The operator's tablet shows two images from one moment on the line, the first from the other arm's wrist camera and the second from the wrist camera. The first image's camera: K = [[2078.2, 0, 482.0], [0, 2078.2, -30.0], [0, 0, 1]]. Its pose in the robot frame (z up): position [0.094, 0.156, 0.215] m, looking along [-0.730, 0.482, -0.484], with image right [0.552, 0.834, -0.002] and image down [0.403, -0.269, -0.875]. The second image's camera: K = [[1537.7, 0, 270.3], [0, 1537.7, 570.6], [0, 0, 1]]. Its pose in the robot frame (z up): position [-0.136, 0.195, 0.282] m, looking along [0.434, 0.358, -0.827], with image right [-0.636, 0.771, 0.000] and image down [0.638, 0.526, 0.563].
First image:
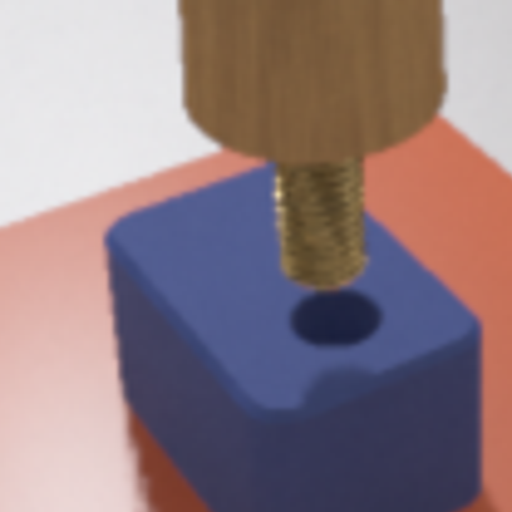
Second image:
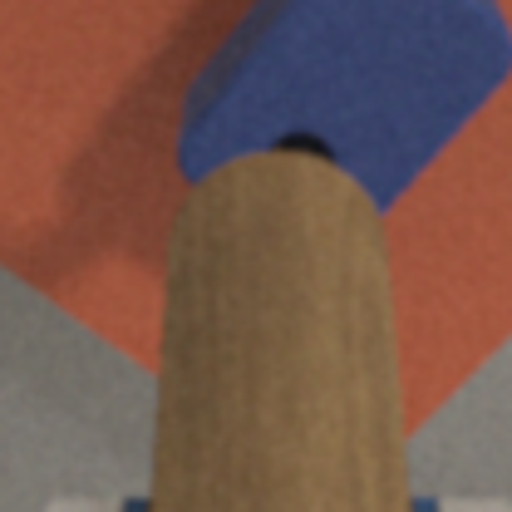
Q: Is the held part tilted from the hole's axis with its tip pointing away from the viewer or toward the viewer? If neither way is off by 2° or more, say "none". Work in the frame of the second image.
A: none
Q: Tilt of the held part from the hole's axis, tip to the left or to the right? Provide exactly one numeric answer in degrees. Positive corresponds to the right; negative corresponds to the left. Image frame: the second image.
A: 0.0
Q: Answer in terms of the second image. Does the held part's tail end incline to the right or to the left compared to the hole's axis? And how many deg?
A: 0.0°
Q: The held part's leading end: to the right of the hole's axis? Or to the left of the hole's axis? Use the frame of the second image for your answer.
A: left
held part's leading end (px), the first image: (323, 264)
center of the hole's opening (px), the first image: (335, 317)
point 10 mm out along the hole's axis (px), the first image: (332, 248)
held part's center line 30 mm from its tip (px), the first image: (312, 37)
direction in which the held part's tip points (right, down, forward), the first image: [0.00, 0.87, 0.48]
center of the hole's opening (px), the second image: (299, 167)
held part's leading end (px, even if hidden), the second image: (277, 193)
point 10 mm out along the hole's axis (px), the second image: (300, 192)
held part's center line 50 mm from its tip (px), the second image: (278, 349)
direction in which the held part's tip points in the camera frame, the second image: [0.00, -0.56, 0.83]
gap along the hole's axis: 10.1 mm
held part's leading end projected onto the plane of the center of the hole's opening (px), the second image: (276, 169)
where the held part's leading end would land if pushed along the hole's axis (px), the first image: (327, 335)
